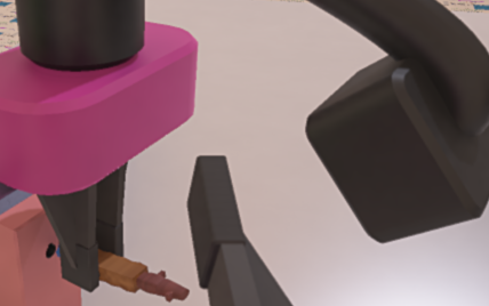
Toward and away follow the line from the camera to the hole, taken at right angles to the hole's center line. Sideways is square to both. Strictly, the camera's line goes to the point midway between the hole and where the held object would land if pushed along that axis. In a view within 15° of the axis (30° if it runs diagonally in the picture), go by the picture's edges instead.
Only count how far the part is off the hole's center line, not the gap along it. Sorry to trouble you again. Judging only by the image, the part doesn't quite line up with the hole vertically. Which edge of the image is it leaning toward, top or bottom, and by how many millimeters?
Top, 1.9 mm
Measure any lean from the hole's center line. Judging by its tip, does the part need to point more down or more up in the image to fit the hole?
up
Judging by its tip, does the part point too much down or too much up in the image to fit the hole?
down
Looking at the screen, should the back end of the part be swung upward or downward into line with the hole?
downward
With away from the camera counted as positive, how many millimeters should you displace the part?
-1.5 mm
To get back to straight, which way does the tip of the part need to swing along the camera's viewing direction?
Toward the camera
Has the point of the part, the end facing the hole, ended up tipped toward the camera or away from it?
Away from it
